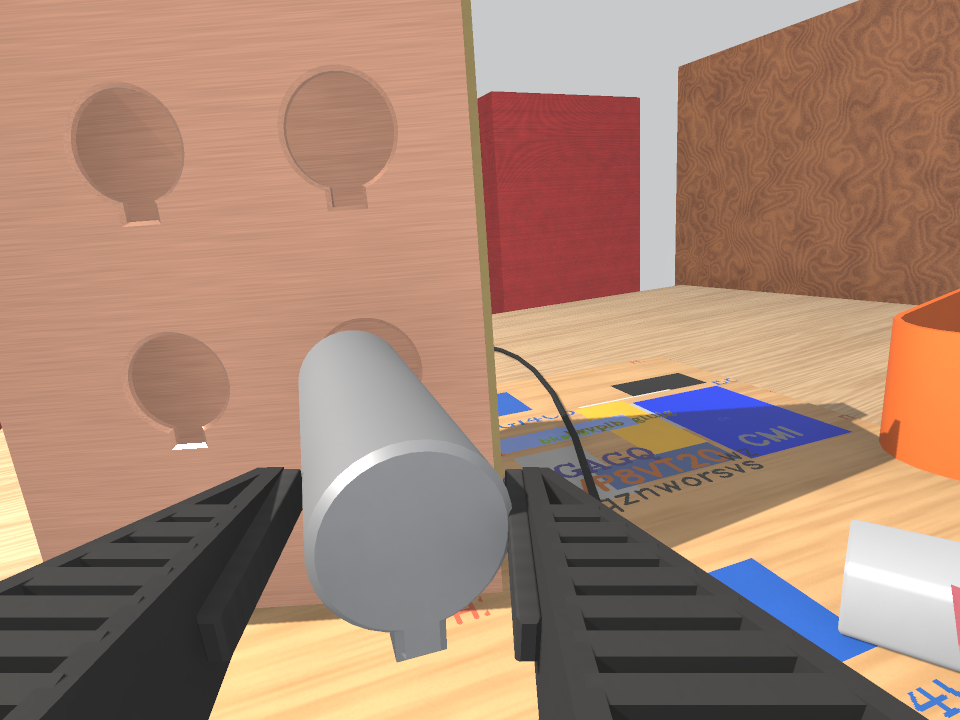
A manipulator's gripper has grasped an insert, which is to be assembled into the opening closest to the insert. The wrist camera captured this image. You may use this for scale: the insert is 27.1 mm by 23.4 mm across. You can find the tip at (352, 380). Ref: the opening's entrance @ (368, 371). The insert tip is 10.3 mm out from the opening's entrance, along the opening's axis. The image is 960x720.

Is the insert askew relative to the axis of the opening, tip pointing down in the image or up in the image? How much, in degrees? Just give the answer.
1 degree down
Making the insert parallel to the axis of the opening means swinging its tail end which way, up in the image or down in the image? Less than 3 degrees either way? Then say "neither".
neither
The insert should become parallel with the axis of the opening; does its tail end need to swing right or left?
Left
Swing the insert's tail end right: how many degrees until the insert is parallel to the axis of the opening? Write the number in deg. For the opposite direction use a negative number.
-18
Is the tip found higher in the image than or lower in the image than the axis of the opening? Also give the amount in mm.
1 mm higher
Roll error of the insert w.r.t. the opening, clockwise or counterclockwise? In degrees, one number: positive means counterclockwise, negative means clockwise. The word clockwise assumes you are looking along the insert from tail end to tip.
-3
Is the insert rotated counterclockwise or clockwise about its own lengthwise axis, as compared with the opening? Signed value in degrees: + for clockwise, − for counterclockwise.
3
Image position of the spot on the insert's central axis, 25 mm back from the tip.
(366, 414)
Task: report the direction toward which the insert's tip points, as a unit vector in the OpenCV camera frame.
[-0.32, -0.22, 0.92]
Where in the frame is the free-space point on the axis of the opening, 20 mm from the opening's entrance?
(349, 396)
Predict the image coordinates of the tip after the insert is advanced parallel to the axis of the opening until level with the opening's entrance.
(361, 368)
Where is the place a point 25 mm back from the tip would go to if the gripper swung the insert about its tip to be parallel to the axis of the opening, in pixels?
(322, 418)
